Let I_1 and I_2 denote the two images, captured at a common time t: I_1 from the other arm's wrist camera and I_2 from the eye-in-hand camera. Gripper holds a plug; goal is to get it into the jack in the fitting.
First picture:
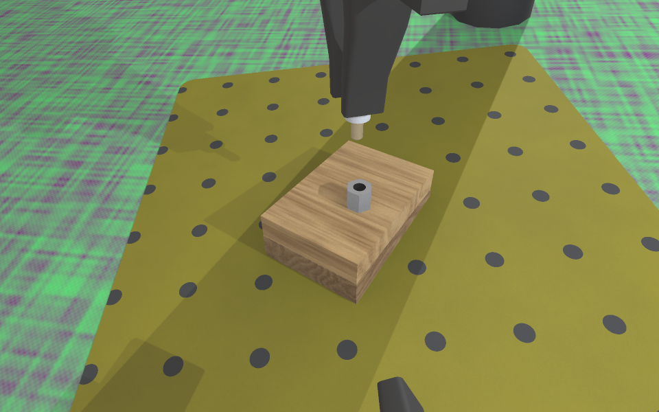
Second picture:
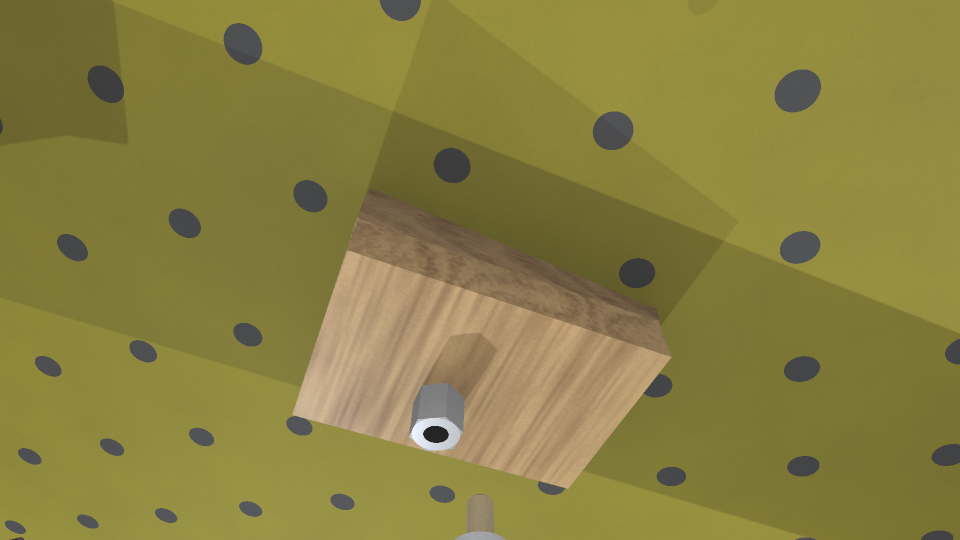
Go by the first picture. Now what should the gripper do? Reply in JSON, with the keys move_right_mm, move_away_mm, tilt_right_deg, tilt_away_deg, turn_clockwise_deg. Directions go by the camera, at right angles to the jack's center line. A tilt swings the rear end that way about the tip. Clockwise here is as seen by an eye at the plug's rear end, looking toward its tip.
{"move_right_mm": 2.3, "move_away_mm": -11.2, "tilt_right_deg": 0, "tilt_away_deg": 0, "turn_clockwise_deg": 0}
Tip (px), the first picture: (356, 138)
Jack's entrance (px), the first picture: (359, 187)
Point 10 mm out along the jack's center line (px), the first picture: (360, 170)
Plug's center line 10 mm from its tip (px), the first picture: (357, 119)
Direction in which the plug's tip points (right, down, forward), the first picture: [0.02, 0.76, 0.65]
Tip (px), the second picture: (480, 499)
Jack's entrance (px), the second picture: (435, 434)
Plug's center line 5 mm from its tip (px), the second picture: (480, 521)
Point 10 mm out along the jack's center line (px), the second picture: (432, 469)
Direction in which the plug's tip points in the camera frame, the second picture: [0.00, -0.56, 0.83]
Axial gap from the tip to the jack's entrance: 0.0204 m
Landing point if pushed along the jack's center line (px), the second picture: (481, 423)
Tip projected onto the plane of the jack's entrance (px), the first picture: (355, 172)
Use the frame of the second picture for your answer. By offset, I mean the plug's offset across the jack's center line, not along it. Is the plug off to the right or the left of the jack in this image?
The right
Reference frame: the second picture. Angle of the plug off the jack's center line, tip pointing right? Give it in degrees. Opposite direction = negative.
0
